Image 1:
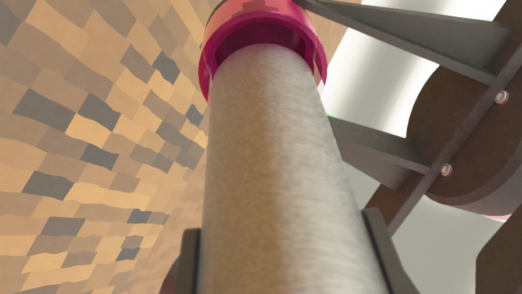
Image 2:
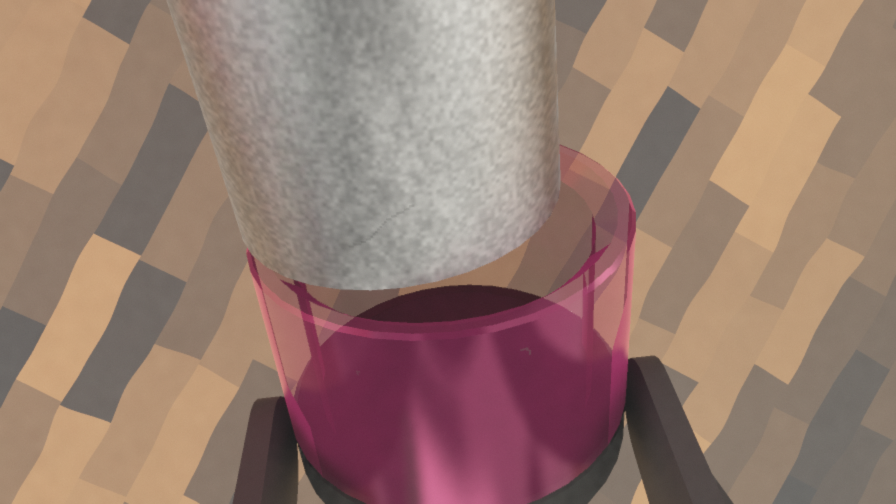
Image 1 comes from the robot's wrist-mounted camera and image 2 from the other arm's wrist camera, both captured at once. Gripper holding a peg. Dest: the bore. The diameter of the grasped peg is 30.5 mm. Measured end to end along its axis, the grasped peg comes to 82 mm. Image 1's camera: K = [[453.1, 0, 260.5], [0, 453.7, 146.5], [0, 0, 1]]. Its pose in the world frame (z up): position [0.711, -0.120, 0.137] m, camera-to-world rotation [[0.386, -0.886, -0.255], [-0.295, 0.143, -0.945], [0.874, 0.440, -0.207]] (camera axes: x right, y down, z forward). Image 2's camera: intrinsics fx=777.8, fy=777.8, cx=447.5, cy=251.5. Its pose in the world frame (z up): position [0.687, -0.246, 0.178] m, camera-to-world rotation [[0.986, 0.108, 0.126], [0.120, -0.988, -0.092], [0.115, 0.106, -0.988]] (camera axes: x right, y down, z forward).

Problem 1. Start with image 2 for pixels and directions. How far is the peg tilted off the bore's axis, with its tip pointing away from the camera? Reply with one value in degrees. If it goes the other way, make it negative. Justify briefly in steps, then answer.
Tip at (399, 190)
10 mm back along its center line: (382, 93)
If it were straight, that would be at (386, 92)
The difference has a component of 1.0 px towards the camera
At about 4.29 px/mm, that's 1.0 / 4.29 = 0.2 mm
Its tail end leans asin(0.2 / 10) = 1° that way, so its tip points away from the camera
Final answer: 1
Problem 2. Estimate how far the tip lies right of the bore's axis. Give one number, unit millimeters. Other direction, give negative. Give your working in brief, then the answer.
Tip at (399, 190), bore at (439, 211)
Gap along the axis ≈ 3.6 mm
Pushed straight in, it lands at (403, 223)
Its miss has a component of 36.5 px left
Scale that way ≈ 10.11 px/mm
Offset = 36.5 / 10.11 = 3.6 mm
Final answer: -3.6
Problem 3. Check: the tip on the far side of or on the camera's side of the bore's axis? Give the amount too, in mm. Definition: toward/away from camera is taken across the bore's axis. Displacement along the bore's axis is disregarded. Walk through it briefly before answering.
Image 2: tip at (399, 190), bore at (439, 211)
Image 1: tip at (263, 93), bore at (263, 75)
Let g be the gap along the axis, d the offset away from image 2's camera, and s the offset to the right in image 2
s ≈ -3.6 mm
In image 2 it looks 2.4 mm out along the axis: 0.86 g + 0.51 d + 0.01 s = 2.4
In image 1 it looks -0.6 mm across the axis (right is positive): -0.88 d + 0.48 s = -0.6
Solving: g = 3.6 mm, d = -1.3 mm
Final answer: 1.3 mm to the camera's side
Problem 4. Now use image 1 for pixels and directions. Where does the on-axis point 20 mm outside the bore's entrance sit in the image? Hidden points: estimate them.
(267, 107)
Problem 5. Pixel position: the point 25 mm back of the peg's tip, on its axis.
(269, 140)
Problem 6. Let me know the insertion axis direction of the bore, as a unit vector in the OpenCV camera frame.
[-0.05, -0.53, 0.84]
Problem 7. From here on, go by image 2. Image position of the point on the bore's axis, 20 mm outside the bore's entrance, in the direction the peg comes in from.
(418, 11)
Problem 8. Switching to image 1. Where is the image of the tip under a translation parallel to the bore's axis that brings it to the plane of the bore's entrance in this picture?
(262, 87)
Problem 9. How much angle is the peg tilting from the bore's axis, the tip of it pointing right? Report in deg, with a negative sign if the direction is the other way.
0
